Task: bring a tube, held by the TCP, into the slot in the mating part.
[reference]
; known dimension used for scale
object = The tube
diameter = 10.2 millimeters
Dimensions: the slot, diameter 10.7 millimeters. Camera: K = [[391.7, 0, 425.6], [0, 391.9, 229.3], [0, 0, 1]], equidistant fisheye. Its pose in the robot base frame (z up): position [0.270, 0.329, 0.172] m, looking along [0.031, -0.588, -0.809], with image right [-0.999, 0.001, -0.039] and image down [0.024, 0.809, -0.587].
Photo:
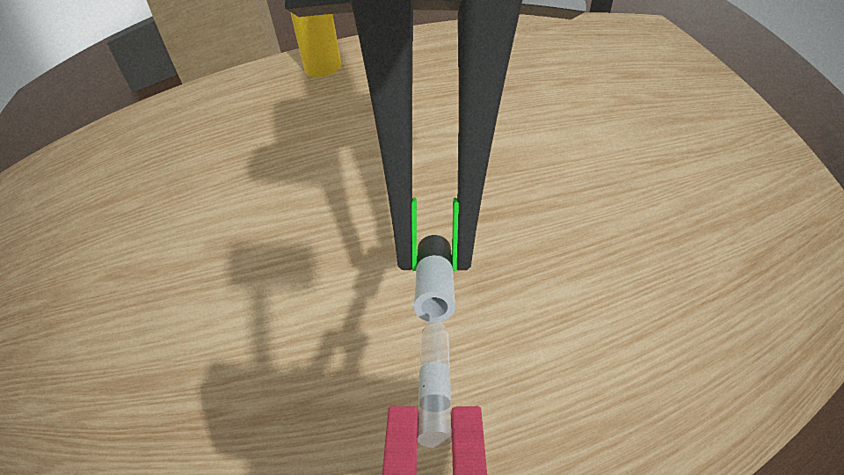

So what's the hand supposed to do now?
It's lined up and straight, so slide it straight in.
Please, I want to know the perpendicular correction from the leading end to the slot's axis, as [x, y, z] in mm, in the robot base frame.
[0.0, 0.0, 0.0]
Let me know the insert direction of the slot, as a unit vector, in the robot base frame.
[0.00, -0.91, -0.41]
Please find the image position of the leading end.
(434, 318)
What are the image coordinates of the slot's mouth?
(434, 307)
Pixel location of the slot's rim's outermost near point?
(434, 297)
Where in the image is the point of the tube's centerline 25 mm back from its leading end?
(434, 367)
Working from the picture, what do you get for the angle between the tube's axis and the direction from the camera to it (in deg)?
43
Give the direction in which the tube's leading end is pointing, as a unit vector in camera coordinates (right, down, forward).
[0.01, -0.50, 0.87]
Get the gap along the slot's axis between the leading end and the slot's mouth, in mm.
6
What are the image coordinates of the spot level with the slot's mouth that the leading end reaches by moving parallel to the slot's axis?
(434, 307)
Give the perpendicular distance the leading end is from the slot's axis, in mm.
0
